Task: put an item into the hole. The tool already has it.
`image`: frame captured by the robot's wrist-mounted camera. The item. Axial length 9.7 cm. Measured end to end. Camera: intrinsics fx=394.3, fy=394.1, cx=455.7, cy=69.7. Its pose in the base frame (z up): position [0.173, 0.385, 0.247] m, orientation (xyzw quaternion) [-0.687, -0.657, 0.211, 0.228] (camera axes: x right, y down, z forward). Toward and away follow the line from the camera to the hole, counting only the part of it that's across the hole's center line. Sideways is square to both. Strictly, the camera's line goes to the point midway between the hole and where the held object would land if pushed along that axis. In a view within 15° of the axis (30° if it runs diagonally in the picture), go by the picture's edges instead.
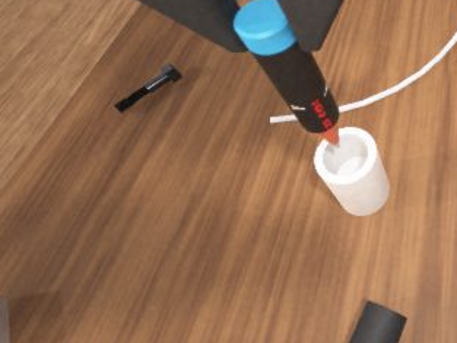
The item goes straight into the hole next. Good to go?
Yes. It's lined up and straight, so push it straight in.
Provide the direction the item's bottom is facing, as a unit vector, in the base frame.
[-0.03, 0.00, -1.00]
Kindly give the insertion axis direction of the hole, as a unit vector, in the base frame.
[0.00, 0.00, -1.00]
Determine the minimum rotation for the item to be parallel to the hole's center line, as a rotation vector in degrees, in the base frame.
[0, -2, 0]
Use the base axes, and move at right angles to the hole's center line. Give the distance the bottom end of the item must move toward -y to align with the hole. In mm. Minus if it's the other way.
-2.0
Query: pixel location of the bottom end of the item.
(338, 146)
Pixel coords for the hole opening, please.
(345, 154)
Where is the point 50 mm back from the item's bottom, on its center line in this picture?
(308, 95)
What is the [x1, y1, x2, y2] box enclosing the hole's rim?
[322, 133, 368, 176]
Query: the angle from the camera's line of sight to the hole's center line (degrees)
28°
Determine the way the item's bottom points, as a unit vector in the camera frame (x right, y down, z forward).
[-0.01, 0.57, 0.82]
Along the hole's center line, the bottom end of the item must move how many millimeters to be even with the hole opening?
8.3 mm
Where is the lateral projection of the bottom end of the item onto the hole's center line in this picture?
(342, 147)
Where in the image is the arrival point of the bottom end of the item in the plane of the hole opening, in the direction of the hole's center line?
(341, 153)
